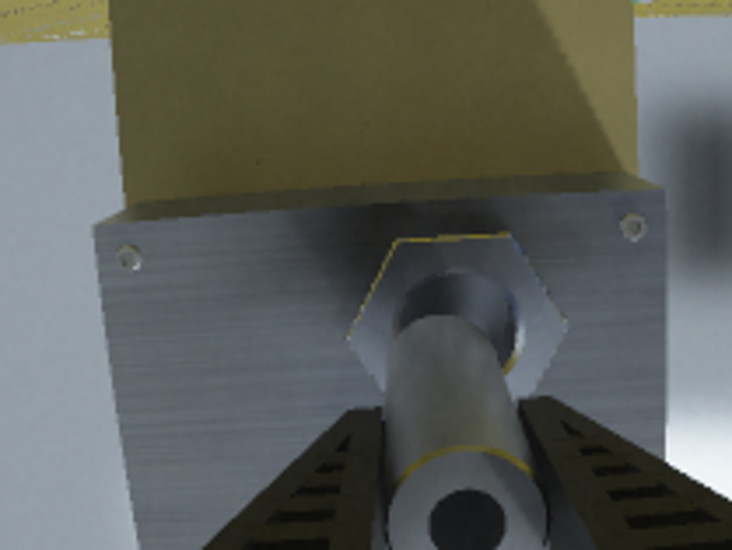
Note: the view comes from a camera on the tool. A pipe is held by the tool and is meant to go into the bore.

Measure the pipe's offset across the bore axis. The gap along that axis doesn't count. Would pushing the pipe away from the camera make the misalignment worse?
Yes
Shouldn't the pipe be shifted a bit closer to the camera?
Yes
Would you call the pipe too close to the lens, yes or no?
No
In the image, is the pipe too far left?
Yes
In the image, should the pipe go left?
No
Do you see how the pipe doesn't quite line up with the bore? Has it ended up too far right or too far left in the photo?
It's ended up too far left.
